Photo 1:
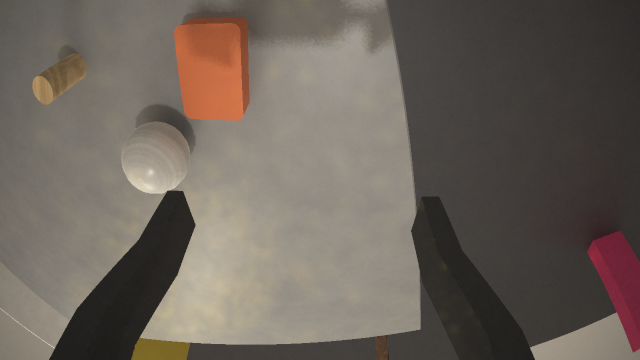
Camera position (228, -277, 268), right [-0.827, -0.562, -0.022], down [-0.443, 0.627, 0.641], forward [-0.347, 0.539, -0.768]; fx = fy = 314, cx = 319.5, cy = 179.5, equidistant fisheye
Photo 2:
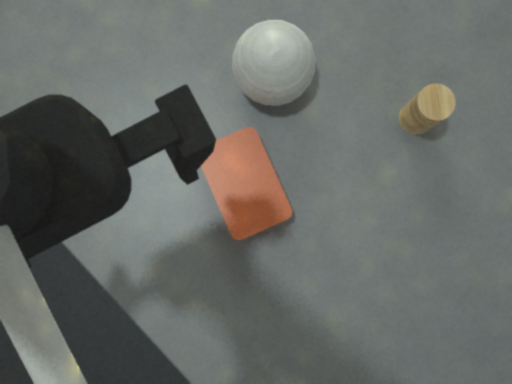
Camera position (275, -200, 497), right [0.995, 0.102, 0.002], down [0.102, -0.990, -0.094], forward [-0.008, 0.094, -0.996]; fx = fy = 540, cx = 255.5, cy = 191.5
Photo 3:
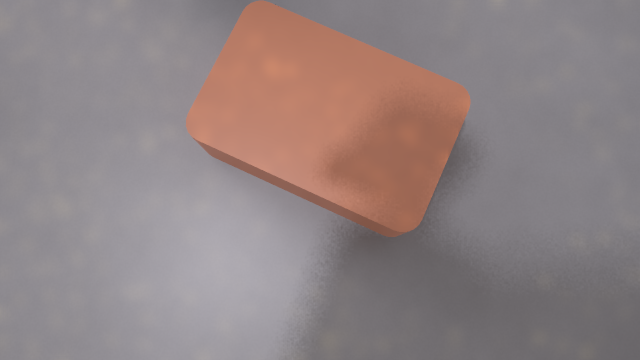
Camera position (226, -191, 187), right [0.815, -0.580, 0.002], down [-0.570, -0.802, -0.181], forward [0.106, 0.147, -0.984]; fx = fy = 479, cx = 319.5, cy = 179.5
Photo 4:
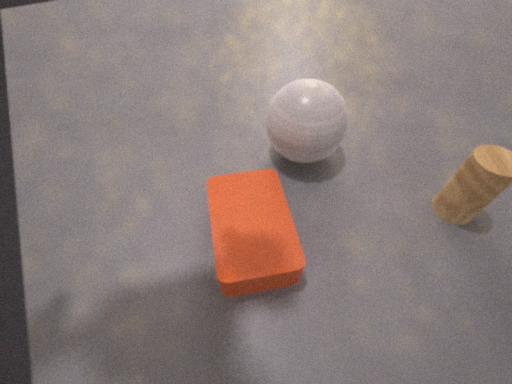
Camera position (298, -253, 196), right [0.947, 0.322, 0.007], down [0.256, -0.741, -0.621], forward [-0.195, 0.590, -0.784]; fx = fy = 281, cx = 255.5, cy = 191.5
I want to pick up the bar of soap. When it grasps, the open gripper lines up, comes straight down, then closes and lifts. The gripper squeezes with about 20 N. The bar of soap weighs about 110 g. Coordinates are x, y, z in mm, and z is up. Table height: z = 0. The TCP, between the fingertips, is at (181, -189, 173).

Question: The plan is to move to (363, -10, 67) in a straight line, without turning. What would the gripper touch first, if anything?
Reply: Nothing
